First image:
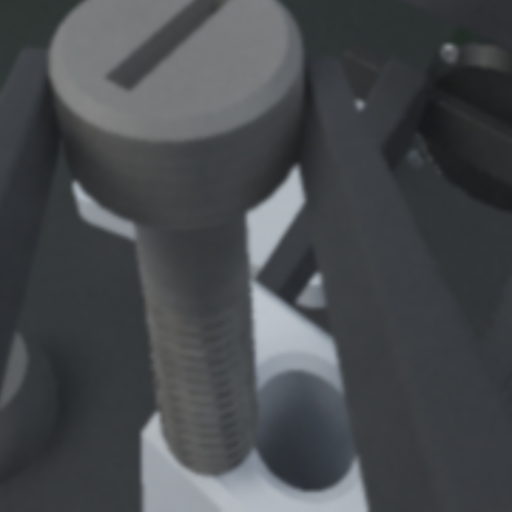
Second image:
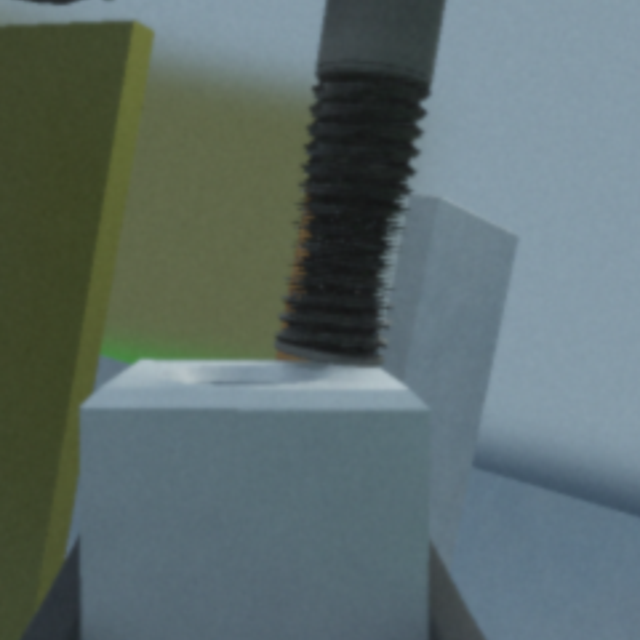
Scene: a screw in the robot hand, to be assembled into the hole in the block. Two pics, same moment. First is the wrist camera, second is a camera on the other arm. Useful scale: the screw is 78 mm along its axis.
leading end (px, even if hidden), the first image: x=209, y=423
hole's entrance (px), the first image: x=304, y=422
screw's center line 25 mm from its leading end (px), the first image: x=200, y=322
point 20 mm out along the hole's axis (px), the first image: x=317, y=360
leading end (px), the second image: x=328, y=356
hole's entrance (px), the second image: x=243, y=373
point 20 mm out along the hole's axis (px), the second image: x=244, y=212
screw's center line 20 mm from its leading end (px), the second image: x=351, y=211
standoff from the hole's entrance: 1 mm
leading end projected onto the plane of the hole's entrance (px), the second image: x=328, y=365
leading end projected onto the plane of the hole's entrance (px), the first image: x=209, y=427
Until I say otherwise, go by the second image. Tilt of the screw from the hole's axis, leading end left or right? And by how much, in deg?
left, 8 degrees
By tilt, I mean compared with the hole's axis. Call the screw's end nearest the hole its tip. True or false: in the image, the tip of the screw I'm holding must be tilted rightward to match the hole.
True
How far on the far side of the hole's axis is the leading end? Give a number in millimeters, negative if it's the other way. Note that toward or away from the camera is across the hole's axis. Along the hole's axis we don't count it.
11
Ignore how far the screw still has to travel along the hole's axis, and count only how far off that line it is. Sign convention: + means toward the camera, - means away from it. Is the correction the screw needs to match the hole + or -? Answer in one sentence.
The correction is +.
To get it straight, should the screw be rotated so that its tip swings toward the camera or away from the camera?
Toward the camera
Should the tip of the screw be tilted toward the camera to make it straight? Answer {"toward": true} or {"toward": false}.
{"toward": true}
